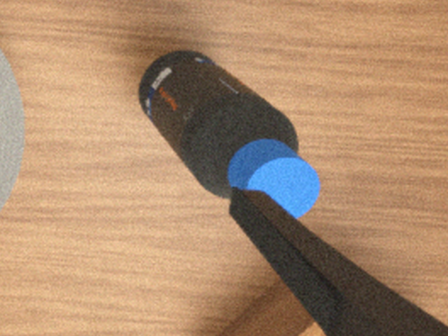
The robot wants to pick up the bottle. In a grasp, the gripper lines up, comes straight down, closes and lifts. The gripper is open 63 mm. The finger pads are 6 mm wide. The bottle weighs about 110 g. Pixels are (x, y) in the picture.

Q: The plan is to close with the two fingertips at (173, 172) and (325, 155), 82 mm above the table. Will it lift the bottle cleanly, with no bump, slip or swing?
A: Yes.
